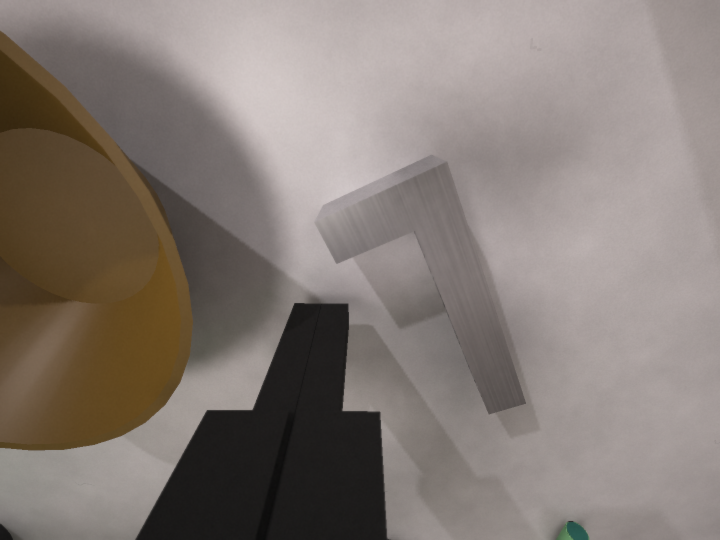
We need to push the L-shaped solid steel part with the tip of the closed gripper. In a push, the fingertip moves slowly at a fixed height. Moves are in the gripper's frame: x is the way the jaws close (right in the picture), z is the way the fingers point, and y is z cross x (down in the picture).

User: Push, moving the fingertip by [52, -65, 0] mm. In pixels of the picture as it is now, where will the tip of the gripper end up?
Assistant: [457, 159]

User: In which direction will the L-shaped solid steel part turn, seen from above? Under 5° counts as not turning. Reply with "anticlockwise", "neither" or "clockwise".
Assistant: clockwise

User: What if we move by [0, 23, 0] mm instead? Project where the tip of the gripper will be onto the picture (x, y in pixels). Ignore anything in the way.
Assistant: [325, 354]

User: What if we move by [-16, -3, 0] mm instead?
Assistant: [284, 306]
